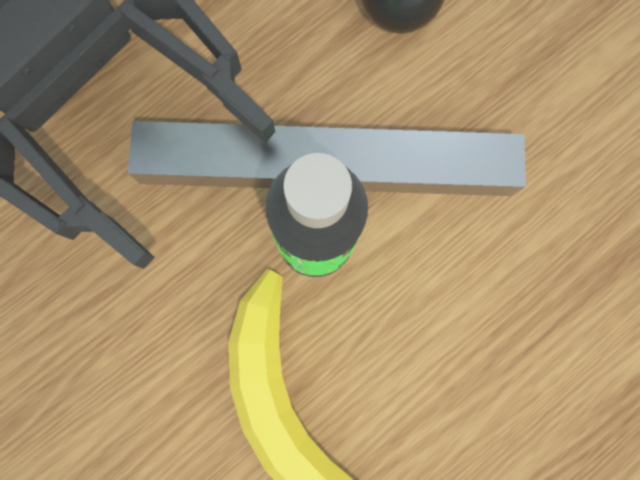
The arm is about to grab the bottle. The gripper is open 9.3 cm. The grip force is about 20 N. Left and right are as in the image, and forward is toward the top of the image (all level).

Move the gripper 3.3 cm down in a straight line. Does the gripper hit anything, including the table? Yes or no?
Yes
